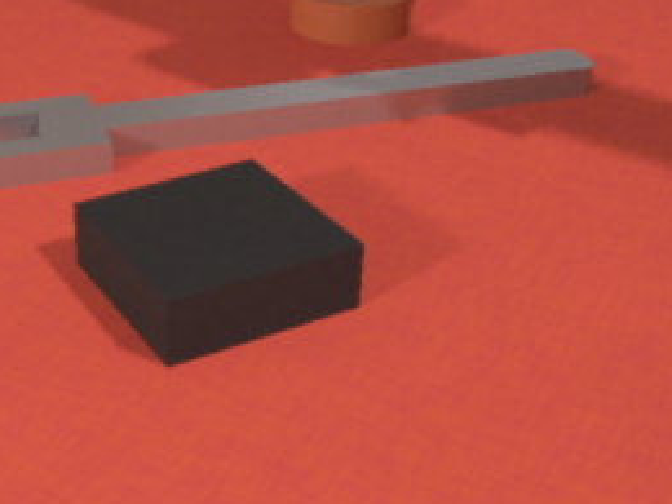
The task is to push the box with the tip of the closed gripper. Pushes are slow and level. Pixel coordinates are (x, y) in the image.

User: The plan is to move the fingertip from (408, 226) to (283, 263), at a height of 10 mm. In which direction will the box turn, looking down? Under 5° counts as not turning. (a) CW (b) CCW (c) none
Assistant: a
